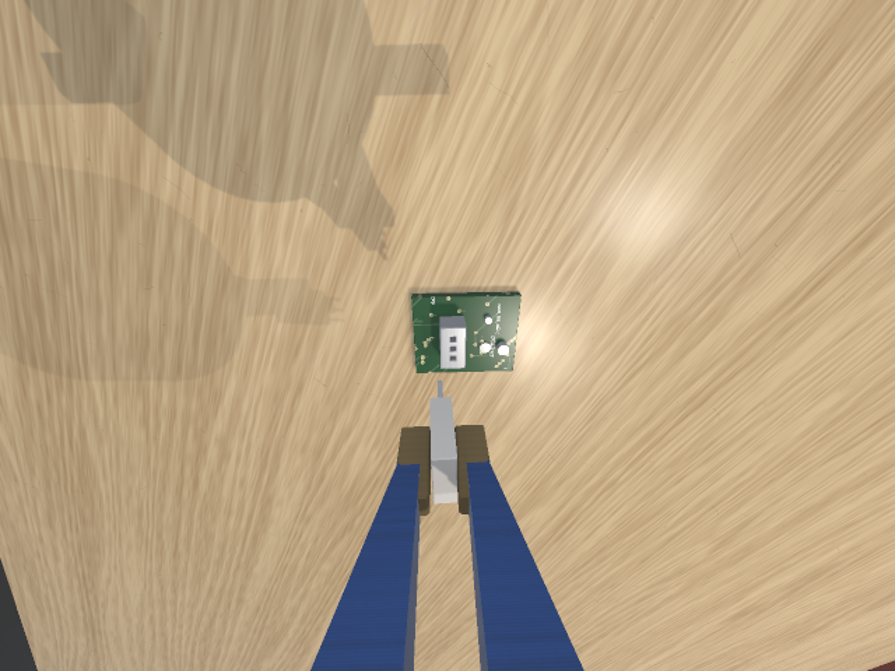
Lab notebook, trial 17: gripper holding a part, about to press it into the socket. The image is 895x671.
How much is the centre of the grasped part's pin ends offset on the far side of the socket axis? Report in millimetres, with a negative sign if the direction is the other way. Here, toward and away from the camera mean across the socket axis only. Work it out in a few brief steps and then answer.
Leading end at (440, 394), socket at (453, 349)
Gap along the axis ≈ 42.3 mm
Pushed straight in, it lands at (438, 334)
Its miss has a component of 16.0 px nearer to the camera
Scale that way ≈ 1.92 px/mm
Offset = 16.0 / 1.92 = 8.3 mm
Final answer: -8.3
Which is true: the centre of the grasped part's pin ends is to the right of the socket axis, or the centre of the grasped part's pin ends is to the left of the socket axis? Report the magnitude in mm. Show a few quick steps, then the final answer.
Leading end at (440, 394), socket at (453, 349)
Gap along the axis ≈ 42.3 mm
Pushed straight in, it lands at (438, 334)
Its miss has a component of 13.5 px to the left
Scale that way ≈ 2.2 px/mm
Offset = 13.5 / 2.2 = 6.1 mm
Final answer: 6.1 mm left
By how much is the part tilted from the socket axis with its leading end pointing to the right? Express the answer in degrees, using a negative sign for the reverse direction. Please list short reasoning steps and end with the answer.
Leading end at (440, 394)
30 mm back along its center line: (444, 471)
If it were straight, that would be at (442, 472)
The difference has a component of 1.9 px to the right
At about 4.05 px/mm, that's 1.9 / 4.05 = 0.5 mm
Its back end leans asin(0.5 / 30) = 1° that way, so its leading end points to the left
Final answer: -1
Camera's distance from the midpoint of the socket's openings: 14.6 cm
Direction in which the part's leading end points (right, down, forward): [-0.05, -0.47, 0.88]
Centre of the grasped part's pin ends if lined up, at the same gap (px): (459, 412)
